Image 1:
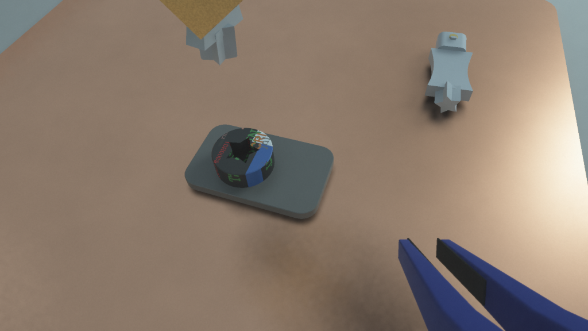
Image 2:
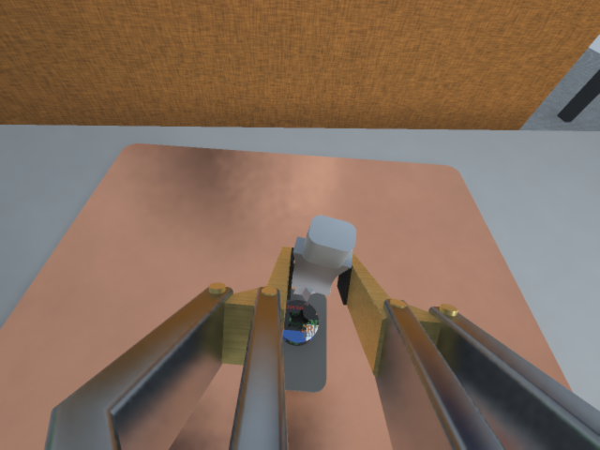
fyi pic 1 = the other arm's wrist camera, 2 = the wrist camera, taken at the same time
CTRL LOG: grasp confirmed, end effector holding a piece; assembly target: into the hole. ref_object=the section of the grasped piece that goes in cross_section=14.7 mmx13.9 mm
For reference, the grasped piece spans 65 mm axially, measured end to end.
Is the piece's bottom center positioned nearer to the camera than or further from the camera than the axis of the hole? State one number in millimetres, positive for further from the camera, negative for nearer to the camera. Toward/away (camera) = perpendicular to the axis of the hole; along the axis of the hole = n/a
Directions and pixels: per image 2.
-0.1
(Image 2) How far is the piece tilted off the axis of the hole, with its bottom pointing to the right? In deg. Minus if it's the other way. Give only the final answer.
-5
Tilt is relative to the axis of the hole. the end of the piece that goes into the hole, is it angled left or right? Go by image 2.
left
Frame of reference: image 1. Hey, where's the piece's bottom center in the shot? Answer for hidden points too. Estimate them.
(219, 55)
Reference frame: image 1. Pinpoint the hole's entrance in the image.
(242, 149)
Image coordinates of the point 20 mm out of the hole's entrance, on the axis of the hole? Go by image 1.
(235, 123)
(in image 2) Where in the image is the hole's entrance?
(298, 320)
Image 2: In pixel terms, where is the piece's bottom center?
(305, 289)
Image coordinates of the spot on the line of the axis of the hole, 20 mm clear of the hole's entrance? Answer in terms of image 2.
(299, 311)
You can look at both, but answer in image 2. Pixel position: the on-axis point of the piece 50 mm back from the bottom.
(324, 250)
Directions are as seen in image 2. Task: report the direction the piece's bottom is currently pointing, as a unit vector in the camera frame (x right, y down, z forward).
[-0.16, 0.55, 0.82]
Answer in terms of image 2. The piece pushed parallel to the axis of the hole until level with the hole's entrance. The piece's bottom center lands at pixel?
(298, 320)
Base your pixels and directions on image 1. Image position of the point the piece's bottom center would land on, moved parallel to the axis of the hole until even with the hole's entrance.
(242, 149)
